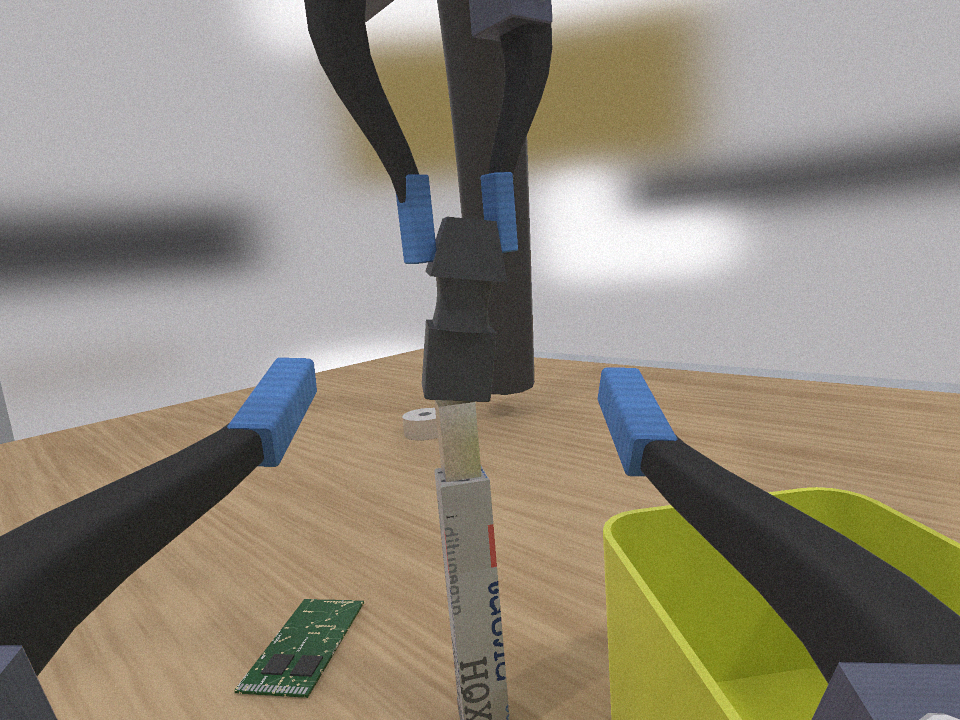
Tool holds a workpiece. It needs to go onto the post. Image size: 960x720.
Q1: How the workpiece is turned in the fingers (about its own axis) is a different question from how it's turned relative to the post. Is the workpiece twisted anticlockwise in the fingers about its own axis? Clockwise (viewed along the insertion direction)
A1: No
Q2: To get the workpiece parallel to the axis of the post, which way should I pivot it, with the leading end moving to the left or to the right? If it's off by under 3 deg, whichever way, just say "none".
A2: Right
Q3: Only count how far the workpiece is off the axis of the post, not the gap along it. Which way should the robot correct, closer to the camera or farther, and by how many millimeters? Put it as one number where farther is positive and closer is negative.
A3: +2.6 mm
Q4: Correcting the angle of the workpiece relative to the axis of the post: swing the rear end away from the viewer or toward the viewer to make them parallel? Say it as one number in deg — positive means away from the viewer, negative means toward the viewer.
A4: 1.4
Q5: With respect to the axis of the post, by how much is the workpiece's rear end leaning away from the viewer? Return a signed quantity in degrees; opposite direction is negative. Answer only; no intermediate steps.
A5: -1.4
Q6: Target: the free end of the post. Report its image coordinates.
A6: [454, 400]
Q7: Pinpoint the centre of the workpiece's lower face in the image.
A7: [454, 392]
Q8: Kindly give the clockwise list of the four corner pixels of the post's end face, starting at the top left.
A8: [434, 398], [468, 393], [475, 402], [438, 406]
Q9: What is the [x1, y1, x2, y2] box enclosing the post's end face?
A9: [434, 393, 475, 406]
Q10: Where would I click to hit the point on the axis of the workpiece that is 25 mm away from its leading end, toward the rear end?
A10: [460, 318]
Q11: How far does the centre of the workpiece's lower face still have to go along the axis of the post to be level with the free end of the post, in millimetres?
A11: 3.3 mm
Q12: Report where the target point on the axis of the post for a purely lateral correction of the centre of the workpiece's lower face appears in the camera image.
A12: [453, 390]
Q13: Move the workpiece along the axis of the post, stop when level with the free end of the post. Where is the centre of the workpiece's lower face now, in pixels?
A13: [455, 401]
